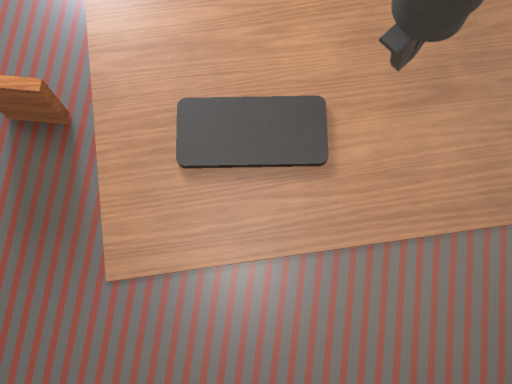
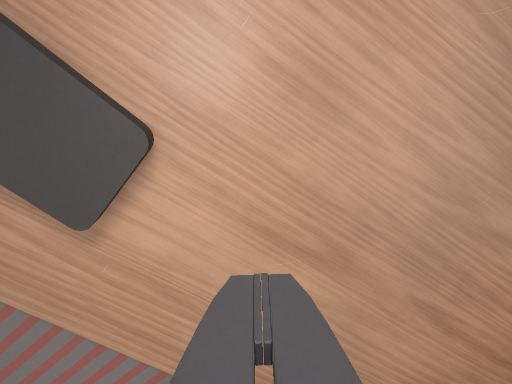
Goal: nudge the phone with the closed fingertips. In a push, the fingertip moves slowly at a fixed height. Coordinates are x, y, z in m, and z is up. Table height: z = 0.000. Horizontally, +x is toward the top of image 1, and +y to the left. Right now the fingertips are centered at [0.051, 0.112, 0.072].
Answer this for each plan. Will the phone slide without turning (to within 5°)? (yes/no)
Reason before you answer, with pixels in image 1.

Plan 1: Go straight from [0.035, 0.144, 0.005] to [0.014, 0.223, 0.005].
Center of mass: [251, 131]
Path: [357, 106] to [280, 125]
Looking along the push, its line passes 0.002 m left of the center of mass.
That leaves almost no lever to turn it.
Answer: yes
